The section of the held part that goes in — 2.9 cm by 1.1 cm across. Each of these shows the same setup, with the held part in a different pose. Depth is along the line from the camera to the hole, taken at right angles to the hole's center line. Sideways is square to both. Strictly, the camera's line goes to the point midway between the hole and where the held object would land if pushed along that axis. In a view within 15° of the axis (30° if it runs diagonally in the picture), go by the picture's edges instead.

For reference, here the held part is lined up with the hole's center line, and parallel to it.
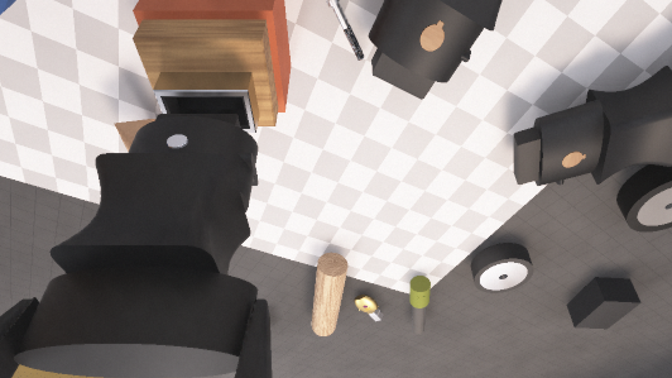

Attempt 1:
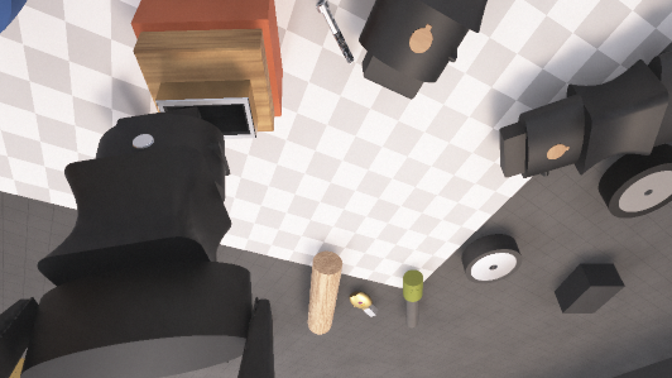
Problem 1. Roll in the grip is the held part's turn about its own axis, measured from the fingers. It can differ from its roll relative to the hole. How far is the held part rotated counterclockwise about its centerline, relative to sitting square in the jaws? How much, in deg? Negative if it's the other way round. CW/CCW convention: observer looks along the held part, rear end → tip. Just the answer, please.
+3

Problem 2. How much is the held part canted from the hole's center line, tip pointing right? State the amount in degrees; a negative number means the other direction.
-5

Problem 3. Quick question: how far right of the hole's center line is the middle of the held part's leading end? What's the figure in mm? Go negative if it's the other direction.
-14

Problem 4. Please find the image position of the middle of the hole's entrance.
(208, 120)

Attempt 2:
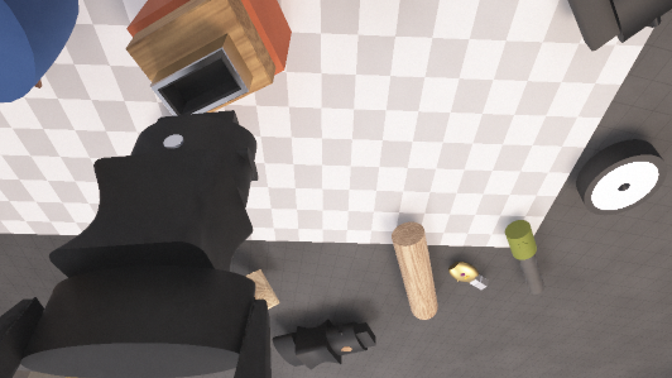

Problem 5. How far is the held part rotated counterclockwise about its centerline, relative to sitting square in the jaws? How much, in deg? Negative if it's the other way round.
+6

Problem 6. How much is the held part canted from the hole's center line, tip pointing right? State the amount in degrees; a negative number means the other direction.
-2

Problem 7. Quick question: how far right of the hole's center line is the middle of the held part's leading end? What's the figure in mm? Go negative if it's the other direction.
+6

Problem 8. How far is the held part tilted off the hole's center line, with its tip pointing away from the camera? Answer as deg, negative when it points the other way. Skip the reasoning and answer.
-2

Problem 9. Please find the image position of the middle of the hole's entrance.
(199, 89)

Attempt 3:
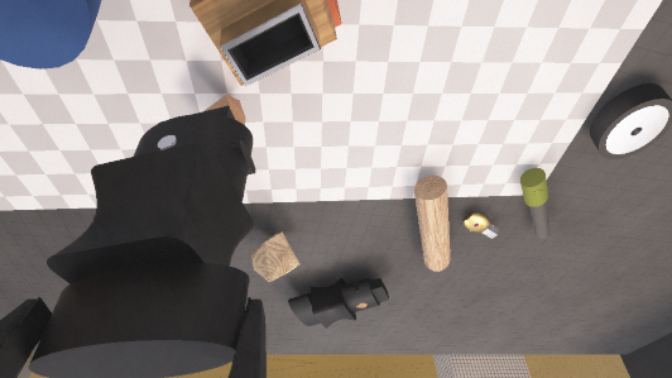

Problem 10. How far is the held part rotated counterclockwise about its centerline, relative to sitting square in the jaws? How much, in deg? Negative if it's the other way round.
+13

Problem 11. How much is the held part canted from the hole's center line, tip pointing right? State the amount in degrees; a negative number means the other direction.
+6

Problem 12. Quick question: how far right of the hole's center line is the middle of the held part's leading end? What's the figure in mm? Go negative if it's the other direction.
-25

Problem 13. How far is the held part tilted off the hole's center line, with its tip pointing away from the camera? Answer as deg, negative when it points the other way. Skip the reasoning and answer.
+1

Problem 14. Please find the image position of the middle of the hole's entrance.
(271, 48)

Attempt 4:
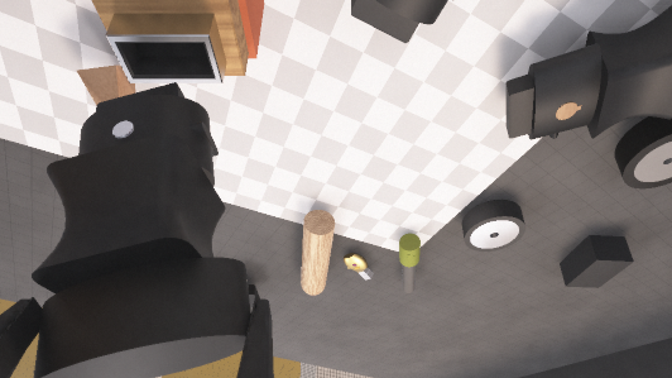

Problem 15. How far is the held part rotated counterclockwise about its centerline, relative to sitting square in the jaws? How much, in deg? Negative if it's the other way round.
+8

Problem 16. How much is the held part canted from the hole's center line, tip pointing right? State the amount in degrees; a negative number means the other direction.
-9

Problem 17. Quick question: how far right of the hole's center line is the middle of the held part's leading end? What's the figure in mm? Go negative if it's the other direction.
-2

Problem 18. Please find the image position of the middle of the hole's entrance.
(167, 61)

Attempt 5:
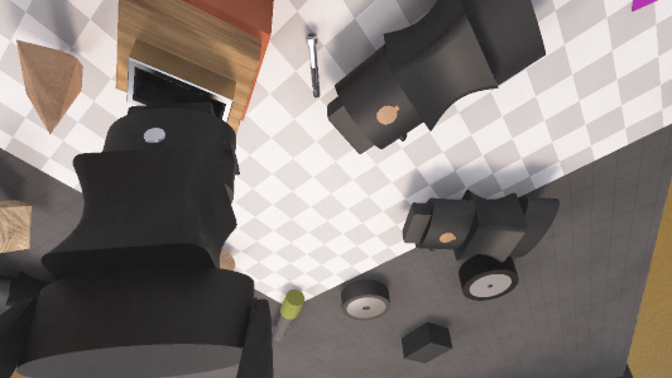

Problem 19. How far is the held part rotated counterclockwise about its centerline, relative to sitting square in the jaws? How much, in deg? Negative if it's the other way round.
0

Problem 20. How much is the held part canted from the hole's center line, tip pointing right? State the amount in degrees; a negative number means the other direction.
-3

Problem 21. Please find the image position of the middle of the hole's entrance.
(179, 102)
